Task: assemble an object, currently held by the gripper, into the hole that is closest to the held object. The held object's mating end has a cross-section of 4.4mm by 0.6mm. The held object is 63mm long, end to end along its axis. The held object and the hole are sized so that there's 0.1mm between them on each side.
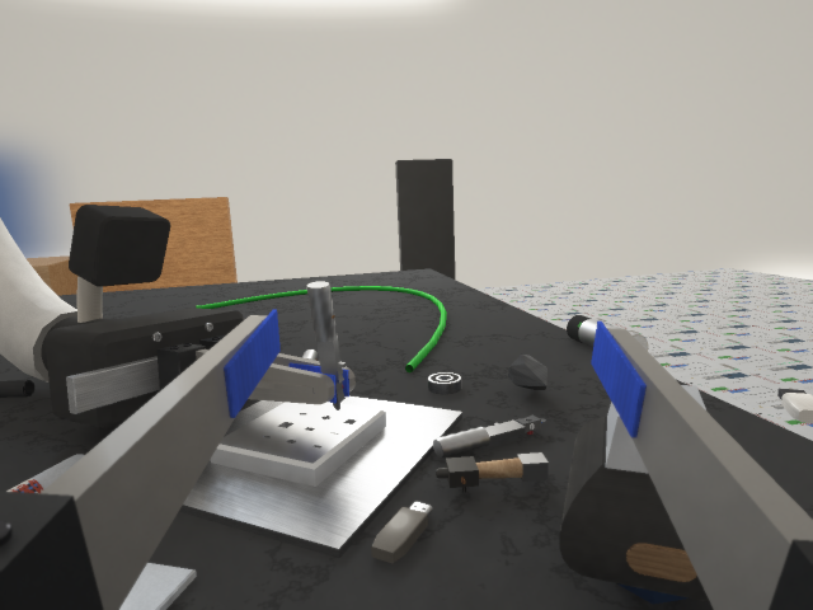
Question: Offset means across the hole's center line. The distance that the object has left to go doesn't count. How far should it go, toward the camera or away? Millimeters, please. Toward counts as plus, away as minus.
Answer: +3 mm
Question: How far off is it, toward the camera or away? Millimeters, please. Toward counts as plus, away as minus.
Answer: -3 mm
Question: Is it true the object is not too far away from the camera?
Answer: No
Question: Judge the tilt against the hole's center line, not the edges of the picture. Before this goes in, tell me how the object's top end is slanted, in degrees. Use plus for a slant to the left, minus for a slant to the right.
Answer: +4°
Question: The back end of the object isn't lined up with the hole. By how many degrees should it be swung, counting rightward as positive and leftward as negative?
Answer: +4°
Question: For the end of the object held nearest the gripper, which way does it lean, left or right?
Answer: left
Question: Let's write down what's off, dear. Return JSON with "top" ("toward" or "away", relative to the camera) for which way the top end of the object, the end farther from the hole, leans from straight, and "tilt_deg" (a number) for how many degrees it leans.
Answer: {"top": "toward", "tilt_deg": 9}
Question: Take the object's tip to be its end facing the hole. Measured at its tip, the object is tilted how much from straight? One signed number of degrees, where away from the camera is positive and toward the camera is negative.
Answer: +9°
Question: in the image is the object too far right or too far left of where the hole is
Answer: too far right
